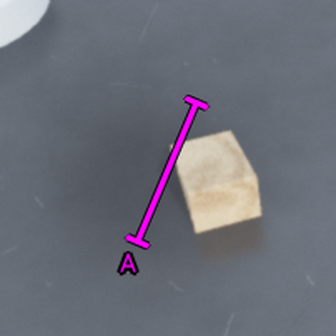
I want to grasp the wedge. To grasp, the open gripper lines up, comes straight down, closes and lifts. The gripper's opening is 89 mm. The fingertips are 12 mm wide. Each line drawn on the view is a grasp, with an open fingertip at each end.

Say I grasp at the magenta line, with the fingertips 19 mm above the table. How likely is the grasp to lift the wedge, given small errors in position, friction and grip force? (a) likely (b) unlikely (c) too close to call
b
